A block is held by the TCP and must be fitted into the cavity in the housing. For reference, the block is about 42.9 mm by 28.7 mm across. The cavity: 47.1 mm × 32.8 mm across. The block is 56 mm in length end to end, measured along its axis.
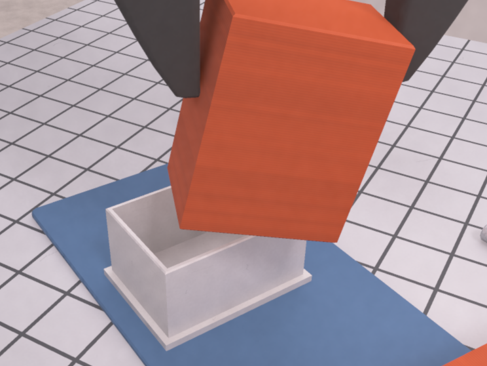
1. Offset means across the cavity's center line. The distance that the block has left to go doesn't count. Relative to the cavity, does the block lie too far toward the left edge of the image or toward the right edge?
It lies too far toward the right edge.
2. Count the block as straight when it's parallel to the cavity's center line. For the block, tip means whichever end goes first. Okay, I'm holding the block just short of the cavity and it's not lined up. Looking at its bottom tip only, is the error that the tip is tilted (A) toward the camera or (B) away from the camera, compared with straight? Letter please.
A
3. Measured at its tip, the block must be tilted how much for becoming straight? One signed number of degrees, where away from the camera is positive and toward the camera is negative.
+3°
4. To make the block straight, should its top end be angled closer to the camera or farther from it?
It should be angled closer to the camera.
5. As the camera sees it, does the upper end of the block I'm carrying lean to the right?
Yes
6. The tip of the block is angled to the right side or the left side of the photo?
It is angled to the left side.
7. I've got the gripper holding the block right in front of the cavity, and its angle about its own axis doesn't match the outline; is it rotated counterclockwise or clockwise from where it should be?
It's rotated 24° clockwise from where it should be.
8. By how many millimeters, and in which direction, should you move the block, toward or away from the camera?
13.9 mm away from the camera
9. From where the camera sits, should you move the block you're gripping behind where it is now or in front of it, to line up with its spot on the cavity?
Behind
